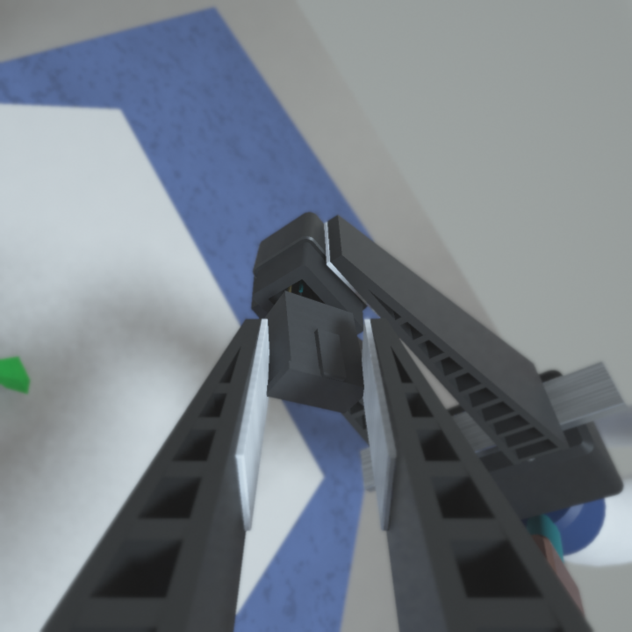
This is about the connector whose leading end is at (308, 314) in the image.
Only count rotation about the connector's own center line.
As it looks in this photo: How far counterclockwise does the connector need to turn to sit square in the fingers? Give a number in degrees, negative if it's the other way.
31.1
